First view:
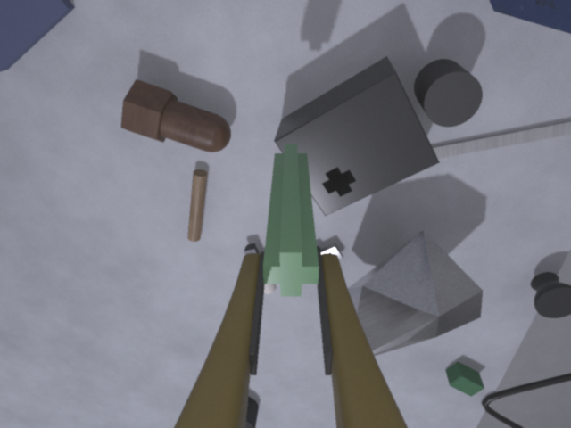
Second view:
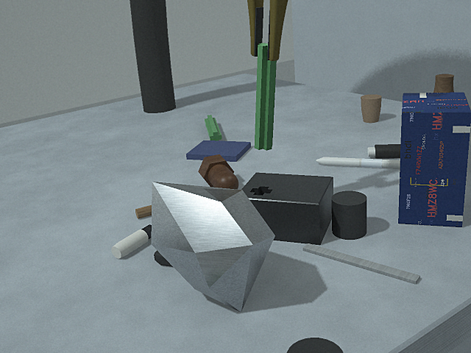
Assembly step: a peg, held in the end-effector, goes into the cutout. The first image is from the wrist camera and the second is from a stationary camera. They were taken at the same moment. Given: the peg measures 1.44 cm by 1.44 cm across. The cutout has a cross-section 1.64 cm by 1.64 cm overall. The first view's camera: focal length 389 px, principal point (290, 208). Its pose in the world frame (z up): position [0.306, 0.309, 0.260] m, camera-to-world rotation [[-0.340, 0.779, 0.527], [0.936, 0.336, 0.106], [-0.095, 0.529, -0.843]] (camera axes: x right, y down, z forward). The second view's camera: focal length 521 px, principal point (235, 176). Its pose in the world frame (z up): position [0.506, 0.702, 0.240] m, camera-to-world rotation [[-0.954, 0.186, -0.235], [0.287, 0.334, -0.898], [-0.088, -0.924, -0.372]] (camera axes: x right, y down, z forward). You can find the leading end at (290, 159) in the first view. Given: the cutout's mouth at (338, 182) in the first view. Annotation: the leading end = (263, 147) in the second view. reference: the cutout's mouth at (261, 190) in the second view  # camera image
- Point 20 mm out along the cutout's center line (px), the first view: (339, 201)
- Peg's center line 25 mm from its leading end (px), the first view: (290, 182)
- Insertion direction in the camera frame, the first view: [0.09, -0.53, 0.84]
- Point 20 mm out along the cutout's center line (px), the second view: (259, 166)
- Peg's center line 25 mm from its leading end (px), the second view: (264, 117)
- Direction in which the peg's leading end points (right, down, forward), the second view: [-0.02, 0.91, 0.41]
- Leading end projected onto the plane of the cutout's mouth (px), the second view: (265, 174)
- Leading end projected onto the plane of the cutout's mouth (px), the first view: (295, 138)
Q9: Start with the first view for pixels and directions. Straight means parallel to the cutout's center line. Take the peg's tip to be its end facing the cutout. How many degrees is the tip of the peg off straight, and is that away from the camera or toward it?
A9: 4°, away from the camera
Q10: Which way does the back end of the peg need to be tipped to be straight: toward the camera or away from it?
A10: The back end needs to be tipped away from the camera.
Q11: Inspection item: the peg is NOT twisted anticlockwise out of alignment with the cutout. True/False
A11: True
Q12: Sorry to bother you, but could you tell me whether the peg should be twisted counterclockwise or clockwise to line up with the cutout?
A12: Counterclockwise
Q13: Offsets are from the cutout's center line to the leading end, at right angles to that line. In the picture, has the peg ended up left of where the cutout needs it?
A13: Yes
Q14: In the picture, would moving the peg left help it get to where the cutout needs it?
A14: No
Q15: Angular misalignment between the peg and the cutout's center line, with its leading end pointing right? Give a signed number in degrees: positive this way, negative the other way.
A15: -5
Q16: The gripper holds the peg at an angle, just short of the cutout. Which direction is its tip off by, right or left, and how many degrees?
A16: Left, 5 degrees
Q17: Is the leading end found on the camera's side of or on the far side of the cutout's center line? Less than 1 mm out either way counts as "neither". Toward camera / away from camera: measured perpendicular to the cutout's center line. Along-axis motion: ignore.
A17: Camera's side
